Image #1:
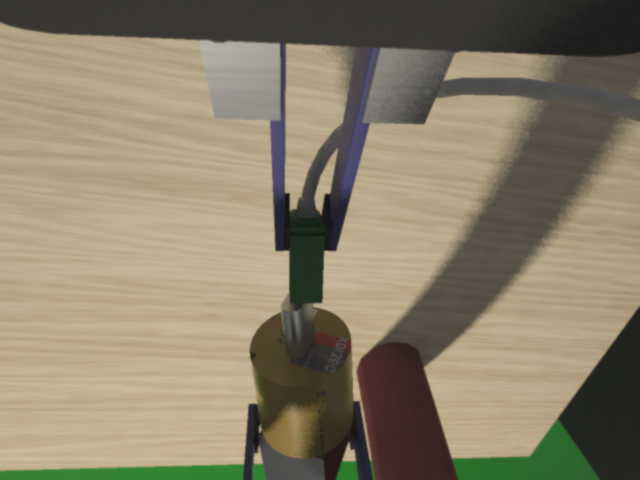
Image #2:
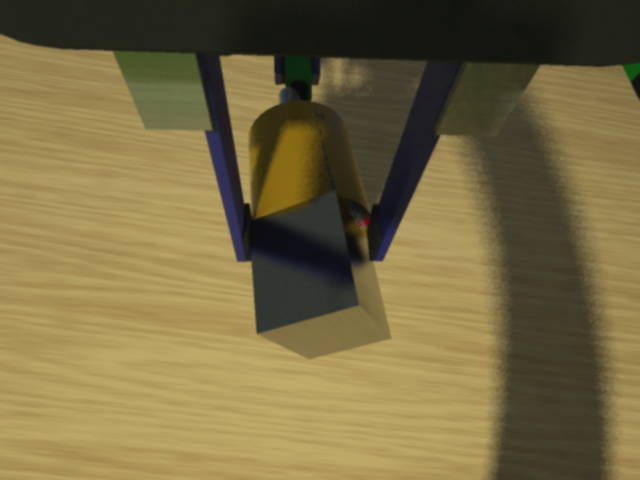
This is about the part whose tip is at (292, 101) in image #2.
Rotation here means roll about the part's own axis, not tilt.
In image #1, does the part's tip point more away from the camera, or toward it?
toward

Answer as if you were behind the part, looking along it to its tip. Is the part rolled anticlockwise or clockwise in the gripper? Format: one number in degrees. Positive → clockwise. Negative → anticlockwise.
-25

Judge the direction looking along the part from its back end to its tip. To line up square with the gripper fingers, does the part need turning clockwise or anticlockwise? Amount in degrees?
clockwise, 25 degrees

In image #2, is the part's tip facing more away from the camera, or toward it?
away

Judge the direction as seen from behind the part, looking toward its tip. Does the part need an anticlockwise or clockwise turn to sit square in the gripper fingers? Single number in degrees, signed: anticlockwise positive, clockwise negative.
-25

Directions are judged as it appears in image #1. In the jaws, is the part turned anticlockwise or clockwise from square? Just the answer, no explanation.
clockwise
